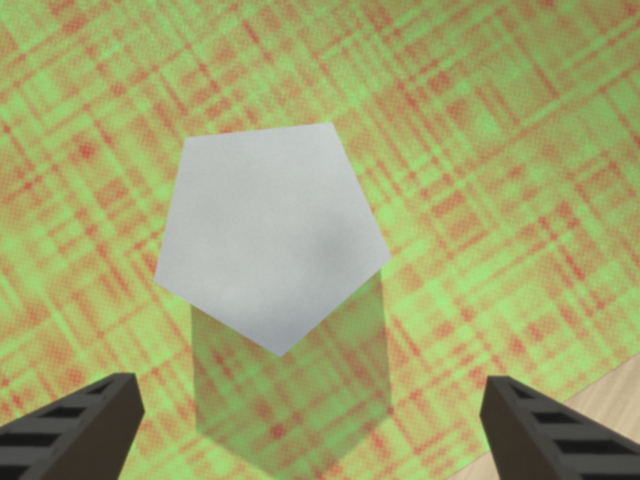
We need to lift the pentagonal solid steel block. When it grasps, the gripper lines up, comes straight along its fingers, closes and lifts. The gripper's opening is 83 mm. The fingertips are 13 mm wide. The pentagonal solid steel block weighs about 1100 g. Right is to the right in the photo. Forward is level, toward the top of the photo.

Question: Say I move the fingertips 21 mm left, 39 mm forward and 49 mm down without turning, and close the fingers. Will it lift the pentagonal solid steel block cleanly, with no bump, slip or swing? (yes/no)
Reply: no

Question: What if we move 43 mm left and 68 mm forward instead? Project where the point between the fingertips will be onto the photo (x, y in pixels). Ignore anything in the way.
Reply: (138, 116)

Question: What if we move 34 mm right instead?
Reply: (451, 395)

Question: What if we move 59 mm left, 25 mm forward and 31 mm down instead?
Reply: (134, 280)

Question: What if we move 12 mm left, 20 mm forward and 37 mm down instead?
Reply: (278, 293)

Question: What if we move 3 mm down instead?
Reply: (310, 389)

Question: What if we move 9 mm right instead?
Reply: (347, 394)
